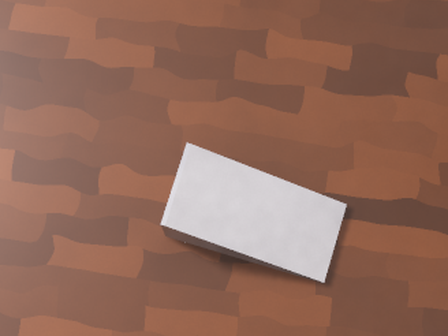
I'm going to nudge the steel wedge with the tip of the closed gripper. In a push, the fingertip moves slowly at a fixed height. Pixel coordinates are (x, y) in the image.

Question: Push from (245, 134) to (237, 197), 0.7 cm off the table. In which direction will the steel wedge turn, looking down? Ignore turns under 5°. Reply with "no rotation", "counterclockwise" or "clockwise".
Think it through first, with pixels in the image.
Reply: In the image, it goes mostly down.
The center of mass is at (235, 210).
The push's line passes through the center of mass.
Pushing down, through the center of mass, slides it with almost no turn.
Answer: no rotation
